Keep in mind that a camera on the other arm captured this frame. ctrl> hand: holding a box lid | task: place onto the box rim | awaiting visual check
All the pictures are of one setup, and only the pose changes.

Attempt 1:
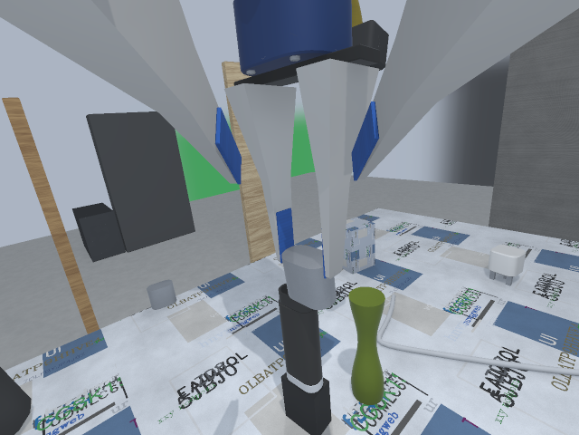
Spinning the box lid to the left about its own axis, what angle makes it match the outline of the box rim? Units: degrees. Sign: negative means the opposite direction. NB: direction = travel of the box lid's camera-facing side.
-2
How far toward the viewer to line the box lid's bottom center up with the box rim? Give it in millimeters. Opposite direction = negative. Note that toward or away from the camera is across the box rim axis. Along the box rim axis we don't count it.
-10
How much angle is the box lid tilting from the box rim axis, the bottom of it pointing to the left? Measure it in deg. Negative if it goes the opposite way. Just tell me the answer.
-3
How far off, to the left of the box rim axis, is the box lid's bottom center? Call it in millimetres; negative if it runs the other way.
-11
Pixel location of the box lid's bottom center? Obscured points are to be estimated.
[311, 295]
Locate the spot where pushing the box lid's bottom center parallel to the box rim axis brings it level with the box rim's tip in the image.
[311, 297]
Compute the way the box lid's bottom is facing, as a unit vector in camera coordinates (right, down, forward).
[0.14, 0.91, 0.40]
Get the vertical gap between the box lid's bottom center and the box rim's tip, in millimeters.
2

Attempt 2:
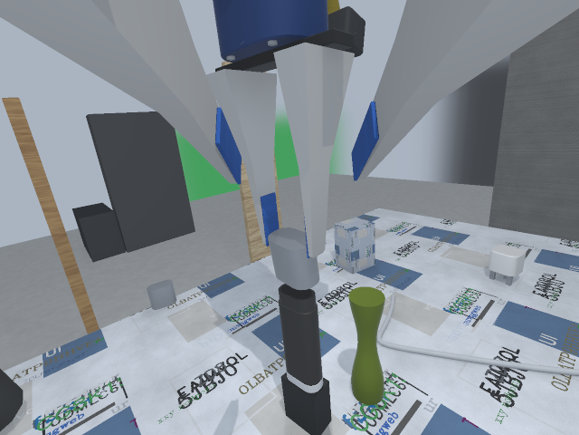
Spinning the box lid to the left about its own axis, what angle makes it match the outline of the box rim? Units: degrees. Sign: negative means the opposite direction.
-8
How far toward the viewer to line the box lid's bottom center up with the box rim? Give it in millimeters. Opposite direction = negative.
2
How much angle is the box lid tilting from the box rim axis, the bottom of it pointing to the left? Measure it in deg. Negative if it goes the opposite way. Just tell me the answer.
-4
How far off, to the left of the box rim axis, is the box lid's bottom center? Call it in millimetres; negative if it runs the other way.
-2
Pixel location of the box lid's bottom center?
[297, 276]
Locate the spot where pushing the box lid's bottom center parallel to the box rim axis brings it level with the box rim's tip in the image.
[298, 289]
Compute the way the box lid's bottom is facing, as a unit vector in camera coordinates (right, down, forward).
[0.15, 0.90, 0.42]
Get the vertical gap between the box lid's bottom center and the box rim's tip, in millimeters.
12

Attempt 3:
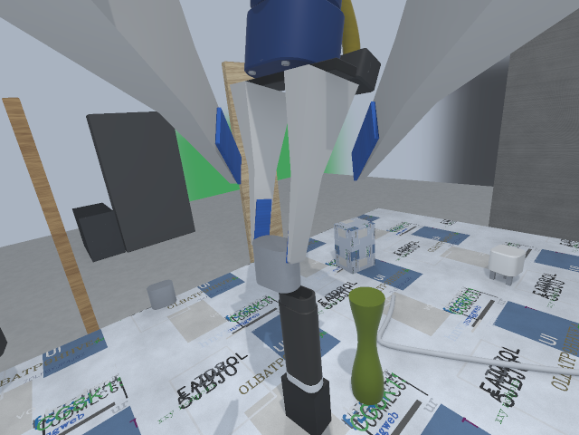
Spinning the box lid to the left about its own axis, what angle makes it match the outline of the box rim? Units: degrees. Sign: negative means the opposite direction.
3
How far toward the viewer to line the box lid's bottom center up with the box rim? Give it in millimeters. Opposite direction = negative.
7
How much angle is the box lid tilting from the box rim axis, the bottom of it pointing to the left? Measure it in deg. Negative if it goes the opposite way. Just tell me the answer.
2
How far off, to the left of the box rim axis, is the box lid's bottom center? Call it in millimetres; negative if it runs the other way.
13
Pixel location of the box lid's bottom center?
[278, 282]
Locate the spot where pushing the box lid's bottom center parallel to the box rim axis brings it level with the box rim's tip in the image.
[278, 287]
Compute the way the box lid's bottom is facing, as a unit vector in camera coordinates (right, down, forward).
[0.05, 0.95, 0.31]
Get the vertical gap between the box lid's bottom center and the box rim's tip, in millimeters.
5

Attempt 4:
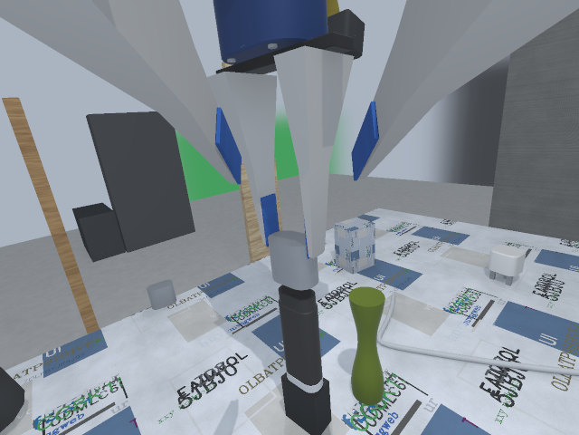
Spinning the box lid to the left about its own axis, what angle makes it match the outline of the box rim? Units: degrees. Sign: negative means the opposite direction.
0
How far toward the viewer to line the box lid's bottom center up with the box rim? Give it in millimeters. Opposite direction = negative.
0
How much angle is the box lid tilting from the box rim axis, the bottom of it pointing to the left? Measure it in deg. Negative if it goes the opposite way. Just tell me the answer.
0
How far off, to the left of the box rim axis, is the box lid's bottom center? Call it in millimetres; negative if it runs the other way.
0
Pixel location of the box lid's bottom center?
[295, 279]
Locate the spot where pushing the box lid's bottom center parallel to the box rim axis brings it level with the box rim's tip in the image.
[296, 291]
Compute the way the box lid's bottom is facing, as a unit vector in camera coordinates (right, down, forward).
[0.09, 0.95, 0.30]
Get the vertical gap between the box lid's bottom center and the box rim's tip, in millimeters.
10

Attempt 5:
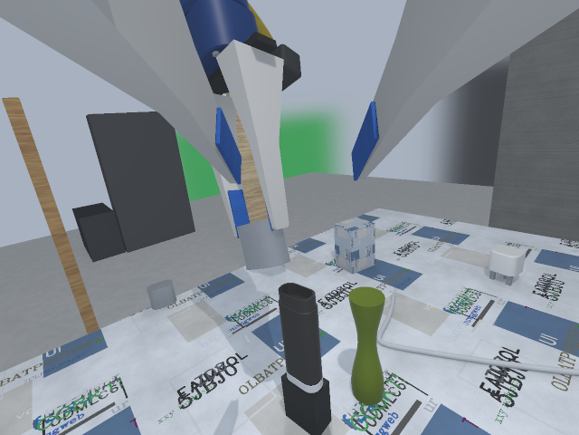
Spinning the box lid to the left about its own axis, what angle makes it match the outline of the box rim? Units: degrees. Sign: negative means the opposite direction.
3
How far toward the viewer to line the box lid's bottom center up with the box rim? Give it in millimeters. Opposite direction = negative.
4
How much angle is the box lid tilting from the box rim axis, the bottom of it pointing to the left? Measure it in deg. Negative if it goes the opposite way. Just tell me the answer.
-7
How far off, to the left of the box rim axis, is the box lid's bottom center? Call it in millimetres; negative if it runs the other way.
19
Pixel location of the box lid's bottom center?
[268, 265]
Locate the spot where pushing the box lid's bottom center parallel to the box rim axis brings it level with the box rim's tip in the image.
[271, 291]
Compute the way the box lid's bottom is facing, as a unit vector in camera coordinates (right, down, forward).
[0.22, 0.97, -0.03]
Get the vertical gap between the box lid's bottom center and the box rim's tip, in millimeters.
22

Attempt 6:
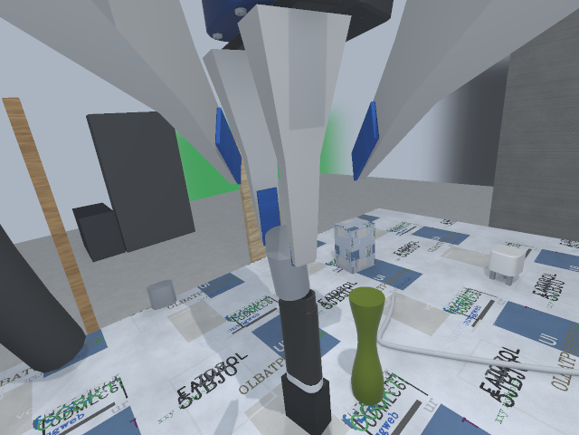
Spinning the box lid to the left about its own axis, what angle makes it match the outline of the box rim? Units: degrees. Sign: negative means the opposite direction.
-44
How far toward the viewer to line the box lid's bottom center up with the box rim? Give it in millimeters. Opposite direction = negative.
-18
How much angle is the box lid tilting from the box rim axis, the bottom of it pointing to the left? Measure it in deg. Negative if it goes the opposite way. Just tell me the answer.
-4
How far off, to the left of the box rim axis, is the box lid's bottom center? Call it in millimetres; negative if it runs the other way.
3
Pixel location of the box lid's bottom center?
[291, 280]
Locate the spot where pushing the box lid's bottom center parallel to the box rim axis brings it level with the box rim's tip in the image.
[293, 305]
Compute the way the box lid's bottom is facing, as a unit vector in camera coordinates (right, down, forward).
[0.14, 0.85, 0.51]
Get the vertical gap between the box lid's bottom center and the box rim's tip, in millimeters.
20

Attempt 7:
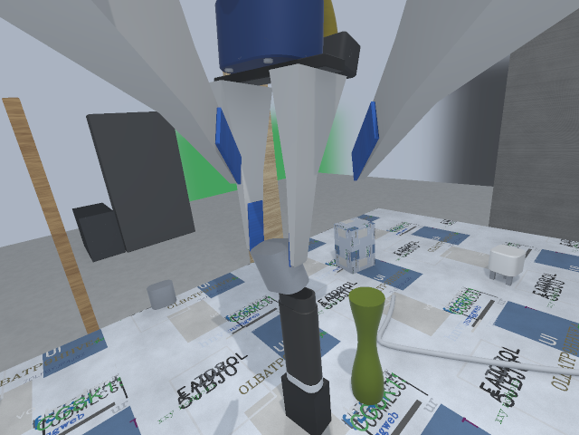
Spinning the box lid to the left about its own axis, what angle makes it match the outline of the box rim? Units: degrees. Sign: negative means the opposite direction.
0
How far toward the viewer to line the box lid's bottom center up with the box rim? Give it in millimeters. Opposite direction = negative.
2
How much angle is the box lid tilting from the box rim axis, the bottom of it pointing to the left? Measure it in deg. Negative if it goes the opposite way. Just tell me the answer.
-16
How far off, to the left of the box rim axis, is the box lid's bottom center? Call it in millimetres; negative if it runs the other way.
6
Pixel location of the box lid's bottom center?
[287, 283]
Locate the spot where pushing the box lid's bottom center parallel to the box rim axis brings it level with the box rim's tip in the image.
[288, 290]
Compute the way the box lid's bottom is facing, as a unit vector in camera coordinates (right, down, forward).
[0.36, 0.89, 0.28]
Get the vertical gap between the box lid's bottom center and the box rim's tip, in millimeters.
6

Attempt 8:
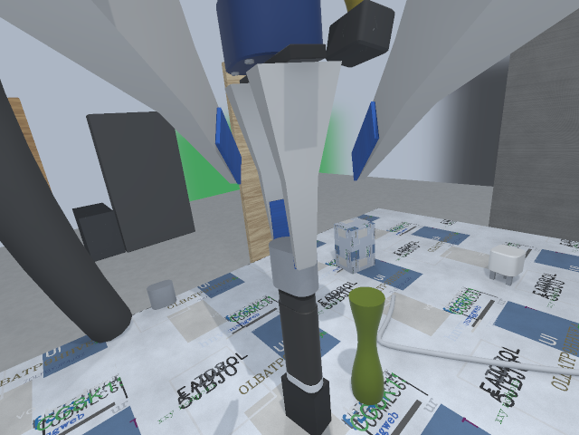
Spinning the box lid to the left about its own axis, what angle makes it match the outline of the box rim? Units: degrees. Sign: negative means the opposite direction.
0
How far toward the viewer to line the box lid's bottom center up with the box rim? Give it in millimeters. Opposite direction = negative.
0
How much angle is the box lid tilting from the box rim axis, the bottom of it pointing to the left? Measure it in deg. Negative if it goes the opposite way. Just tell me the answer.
0
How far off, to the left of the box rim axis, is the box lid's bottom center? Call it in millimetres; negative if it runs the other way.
0
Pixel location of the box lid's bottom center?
[295, 285]
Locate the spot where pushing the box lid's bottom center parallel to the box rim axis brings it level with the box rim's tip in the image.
[296, 291]
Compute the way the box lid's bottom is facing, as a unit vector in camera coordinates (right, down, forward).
[0.08, 0.95, 0.31]
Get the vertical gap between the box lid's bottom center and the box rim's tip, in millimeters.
5
